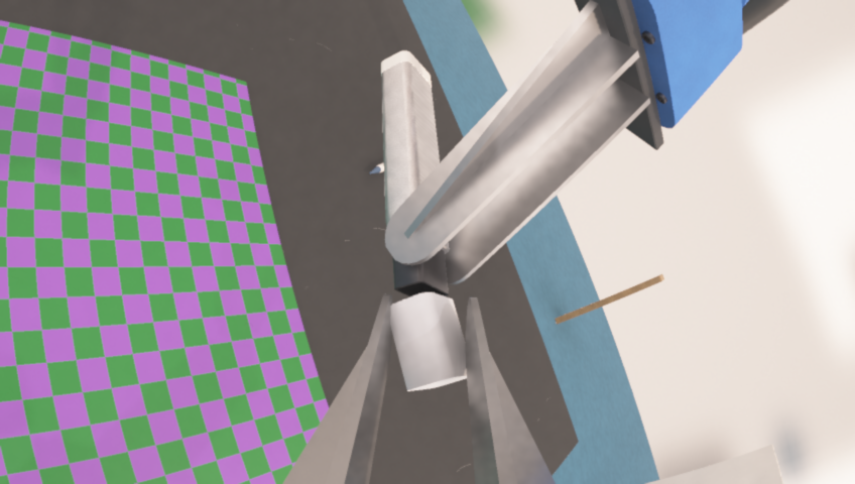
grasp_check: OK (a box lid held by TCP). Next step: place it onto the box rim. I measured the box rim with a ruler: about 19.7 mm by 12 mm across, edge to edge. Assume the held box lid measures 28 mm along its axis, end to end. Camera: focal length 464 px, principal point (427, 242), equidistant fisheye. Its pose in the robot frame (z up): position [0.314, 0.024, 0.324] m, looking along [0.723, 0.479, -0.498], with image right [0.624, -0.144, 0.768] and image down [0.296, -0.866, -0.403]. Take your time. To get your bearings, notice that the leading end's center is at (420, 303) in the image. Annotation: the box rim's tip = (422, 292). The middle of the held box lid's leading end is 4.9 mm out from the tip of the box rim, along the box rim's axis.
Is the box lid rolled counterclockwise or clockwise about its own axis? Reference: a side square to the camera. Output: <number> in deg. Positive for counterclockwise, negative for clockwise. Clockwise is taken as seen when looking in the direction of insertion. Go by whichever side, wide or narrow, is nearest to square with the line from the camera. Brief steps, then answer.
Across its leading end, its midline runs from (399, 311) to (442, 295)
Square to the camera, that would run from (396, 310) to (444, 297)
So it's rolled about 23° counterclockwise
Final answer: +23

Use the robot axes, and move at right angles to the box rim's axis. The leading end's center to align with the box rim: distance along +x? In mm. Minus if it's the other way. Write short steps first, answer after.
Move right ≈ 0.9 mm, along [0.62, -0.07, 0.78]
Move to the far side ≈ 1.7 mm, along [0.79, 0.05, -0.61]
x: 0.9 × 0.62 + 1.7 × 0.79 = 1.9 mm
Final answer: +1.9

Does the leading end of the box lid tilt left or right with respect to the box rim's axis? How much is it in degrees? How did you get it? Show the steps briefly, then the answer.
Leading end at (420, 303)
20 mm back along its center line: (435, 359)
If it were straight, that would be at (424, 360)
The difference has a component of 11.1 px right
At about 3.01 px/mm, that's 11.1 / 3.01 = 3.7 mm
Its back end leans asin(3.7 / 20) = 11° that way, so its leading end points left
Final answer: 11 degrees left

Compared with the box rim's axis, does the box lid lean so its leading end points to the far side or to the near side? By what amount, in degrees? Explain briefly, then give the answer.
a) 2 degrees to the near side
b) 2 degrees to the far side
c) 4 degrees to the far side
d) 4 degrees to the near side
If it were straight, the box lid would be seen about 72° from end-on
It's seen about 76° from end-on
Its back end leans 76 - 72 = 4° to the far side, so its leading end points to the near side
Final answer: d

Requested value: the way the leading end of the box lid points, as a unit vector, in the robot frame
[-0.17, 0.99, -0.02]

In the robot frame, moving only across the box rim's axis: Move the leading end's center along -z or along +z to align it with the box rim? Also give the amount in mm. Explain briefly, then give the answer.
Move right ≈ 0.9 mm, along [0.62, -0.07, 0.78]
Move to the far side ≈ 1.7 mm, along [0.79, 0.05, -0.61]
z: 0.9 × 0.78 + 1.7 × -0.61 = -0.3 mm
Final answer: 0.3 mm -z

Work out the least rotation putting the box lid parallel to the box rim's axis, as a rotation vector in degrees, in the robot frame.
[6, 1, -10]

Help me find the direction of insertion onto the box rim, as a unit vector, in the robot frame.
[0.00, 1.00, 0.09]

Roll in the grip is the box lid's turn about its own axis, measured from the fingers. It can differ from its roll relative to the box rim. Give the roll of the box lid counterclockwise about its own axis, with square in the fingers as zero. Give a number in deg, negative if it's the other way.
+26

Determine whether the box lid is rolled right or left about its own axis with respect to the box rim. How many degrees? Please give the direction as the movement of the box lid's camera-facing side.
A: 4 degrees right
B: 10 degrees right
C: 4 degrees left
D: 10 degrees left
A
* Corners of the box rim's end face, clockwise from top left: (392, 288), (422, 280), (450, 295), (422, 302)
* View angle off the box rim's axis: 70 degrees
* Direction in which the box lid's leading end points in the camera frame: [-0.26, -0.90, 0.36]
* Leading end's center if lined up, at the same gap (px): (423, 305)
